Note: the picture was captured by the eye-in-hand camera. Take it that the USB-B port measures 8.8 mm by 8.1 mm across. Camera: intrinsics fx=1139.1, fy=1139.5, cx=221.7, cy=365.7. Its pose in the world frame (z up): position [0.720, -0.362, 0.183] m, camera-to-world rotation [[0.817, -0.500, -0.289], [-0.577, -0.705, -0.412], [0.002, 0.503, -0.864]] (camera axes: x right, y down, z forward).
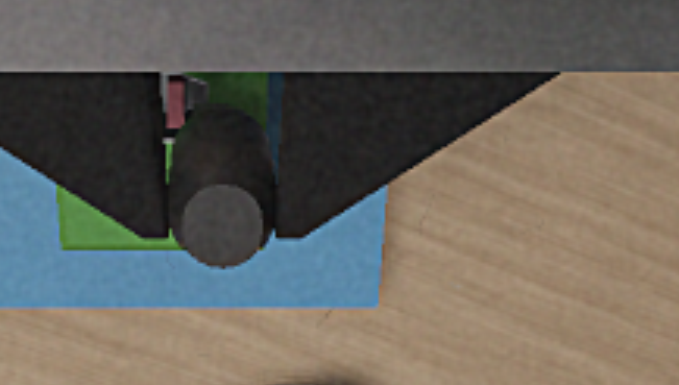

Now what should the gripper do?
Shift the held plug 6.3 mm left and 1.5 mm toward the camera. Then push it straight in.
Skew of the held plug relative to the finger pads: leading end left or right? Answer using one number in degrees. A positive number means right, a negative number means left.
0
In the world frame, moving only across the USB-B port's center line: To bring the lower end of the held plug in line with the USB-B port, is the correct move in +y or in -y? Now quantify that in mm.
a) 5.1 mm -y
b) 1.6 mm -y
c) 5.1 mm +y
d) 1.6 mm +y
c
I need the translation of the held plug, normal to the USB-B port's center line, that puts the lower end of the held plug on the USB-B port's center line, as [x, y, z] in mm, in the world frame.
[-3.9, 5.1, 0.0]
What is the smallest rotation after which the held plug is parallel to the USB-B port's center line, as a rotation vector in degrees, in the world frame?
[0, 0, 0]
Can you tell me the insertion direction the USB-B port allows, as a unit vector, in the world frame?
[0.00, 0.00, -1.00]
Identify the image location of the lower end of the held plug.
(220, 132)
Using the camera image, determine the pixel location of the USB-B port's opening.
(175, 107)
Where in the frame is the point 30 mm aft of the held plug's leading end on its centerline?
(222, 219)
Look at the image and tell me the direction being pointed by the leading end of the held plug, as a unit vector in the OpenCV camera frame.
[-0.01, -0.50, 0.87]
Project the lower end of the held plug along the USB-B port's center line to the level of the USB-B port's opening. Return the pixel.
(220, 121)
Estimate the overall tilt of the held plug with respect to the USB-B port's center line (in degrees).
0°
